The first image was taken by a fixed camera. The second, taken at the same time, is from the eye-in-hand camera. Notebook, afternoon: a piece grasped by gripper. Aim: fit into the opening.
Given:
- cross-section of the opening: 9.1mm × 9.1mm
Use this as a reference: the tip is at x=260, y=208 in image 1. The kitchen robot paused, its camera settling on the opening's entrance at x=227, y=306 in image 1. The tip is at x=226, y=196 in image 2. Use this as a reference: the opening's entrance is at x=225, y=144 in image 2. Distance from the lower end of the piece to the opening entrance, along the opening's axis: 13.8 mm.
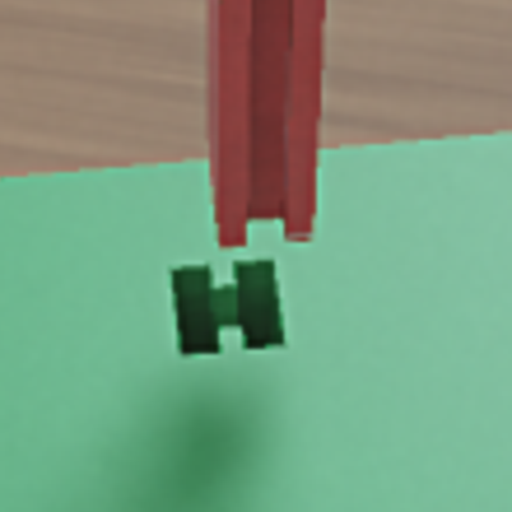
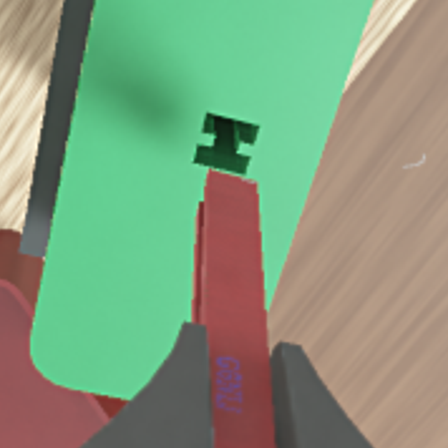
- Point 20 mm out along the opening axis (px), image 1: x=227, y=168
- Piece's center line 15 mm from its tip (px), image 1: x=262, y=104
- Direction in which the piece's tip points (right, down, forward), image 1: [-0.04, 0.60, 0.80]
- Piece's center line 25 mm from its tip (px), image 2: x=227, y=272
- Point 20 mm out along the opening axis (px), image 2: x=232, y=197
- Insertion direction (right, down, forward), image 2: [-0.06, -0.60, 0.80]
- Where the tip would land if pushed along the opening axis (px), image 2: x=222, y=160
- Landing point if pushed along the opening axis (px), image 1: x=259, y=301

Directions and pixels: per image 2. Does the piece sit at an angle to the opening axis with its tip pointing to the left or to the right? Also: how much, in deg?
Right, 2°

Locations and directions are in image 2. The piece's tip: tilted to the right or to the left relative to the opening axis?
Right

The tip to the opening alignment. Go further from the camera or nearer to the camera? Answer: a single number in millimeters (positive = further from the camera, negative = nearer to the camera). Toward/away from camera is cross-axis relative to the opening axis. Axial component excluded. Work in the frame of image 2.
-2.7

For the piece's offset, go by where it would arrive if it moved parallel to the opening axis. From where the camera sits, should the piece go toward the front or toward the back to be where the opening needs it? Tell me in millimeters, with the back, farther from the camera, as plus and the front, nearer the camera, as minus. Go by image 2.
-2.7 mm
